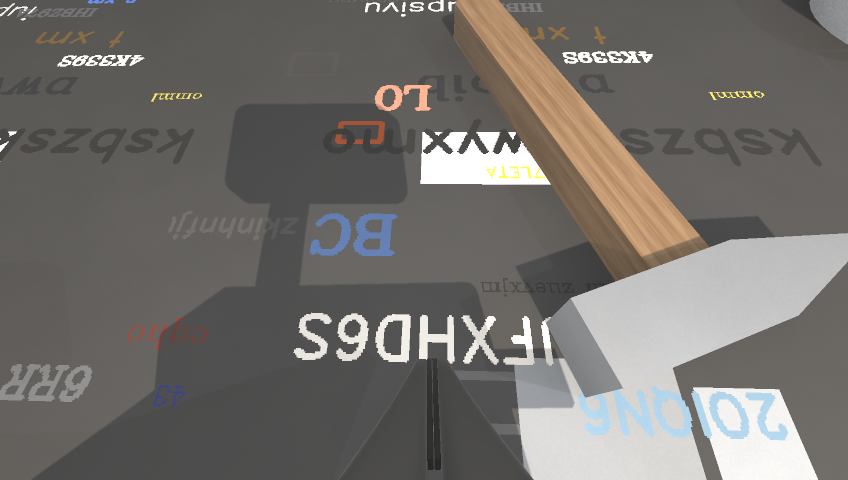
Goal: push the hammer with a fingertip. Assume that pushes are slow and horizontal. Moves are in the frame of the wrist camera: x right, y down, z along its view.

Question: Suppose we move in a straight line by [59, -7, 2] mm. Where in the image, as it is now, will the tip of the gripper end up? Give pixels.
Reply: [629, 338]

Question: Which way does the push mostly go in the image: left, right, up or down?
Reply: right

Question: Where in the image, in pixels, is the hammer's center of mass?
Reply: [668, 279]

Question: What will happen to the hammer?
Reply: It slides, and turns counterclockwise by about 10° (seen from above).
